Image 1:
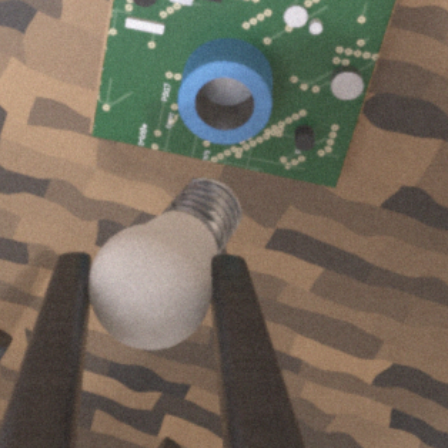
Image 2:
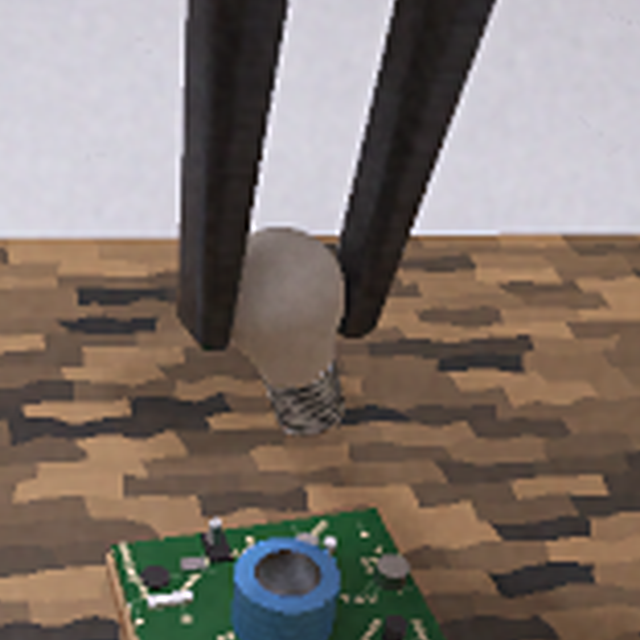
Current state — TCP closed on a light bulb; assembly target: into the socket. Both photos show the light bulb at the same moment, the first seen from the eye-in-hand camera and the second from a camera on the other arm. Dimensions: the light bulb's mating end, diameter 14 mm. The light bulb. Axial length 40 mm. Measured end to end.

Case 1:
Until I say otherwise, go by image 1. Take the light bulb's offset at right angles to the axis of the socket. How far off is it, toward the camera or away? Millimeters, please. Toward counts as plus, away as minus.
-0.8 mm
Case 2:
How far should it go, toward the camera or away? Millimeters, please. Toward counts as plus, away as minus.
+0.8 mm
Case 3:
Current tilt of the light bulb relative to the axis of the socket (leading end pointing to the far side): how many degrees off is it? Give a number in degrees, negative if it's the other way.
-3.2
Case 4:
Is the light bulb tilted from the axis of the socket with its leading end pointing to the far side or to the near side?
Near side
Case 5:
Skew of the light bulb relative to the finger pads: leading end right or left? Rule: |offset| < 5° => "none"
Right
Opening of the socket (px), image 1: (224, 104)
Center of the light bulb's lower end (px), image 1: (212, 204)
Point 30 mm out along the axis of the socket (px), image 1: (216, 166)
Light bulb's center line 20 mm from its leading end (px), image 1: (170, 259)
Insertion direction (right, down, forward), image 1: [0.17, -0.44, 0.88]
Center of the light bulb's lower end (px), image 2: (310, 411)
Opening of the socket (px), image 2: (287, 573)
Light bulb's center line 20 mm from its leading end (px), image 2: (289, 333)
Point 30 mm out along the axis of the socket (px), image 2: (301, 465)
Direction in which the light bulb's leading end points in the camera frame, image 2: [0.20, 0.54, 0.82]
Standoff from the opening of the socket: 43.9 mm
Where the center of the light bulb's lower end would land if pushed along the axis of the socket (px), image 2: (289, 575)
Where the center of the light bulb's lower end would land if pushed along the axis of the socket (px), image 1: (224, 107)
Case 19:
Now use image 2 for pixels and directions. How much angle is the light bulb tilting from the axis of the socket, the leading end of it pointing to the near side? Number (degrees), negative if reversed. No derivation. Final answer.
-12.2
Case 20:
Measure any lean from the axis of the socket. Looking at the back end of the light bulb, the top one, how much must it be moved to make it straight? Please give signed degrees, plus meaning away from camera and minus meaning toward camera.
+12.2°
